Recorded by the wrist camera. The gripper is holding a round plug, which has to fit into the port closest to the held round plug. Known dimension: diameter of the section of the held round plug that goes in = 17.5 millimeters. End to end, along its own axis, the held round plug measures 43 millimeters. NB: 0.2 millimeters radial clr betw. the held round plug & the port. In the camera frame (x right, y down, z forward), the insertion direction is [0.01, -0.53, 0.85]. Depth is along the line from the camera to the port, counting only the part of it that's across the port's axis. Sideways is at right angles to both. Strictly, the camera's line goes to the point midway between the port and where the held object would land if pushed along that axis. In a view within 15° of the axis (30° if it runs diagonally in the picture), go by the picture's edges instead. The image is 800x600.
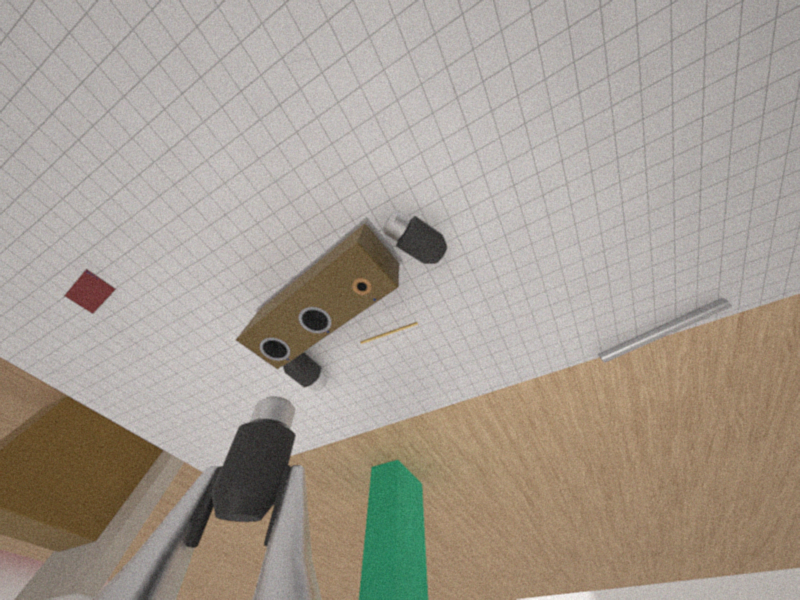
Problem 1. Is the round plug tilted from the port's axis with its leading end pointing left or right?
left
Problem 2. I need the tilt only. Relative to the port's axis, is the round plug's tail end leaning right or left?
right
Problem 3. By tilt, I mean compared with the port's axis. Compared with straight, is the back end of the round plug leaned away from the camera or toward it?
Away from the camera
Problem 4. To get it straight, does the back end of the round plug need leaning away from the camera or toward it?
Toward the camera
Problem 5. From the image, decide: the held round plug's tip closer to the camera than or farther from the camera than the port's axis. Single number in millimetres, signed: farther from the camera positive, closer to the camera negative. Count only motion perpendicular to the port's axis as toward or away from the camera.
0.0
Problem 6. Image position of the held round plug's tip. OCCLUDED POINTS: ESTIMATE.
x=277, y=402
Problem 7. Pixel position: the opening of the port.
x=315, y=320
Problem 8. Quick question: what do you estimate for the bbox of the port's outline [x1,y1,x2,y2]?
[301, 309, 328, 331]
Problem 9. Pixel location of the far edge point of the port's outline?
x=310, y=329
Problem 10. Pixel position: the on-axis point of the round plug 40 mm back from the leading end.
x=242, y=507
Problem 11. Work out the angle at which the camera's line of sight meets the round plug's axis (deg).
65.4 degrees
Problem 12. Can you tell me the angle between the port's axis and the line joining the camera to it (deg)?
40.1 degrees
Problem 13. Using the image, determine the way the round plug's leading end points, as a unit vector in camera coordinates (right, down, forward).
[0.00, -0.68, 0.73]
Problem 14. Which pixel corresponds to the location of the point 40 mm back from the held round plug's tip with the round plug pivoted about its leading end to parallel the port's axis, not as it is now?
x=233, y=500
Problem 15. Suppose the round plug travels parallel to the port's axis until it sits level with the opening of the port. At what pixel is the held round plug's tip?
x=315, y=320
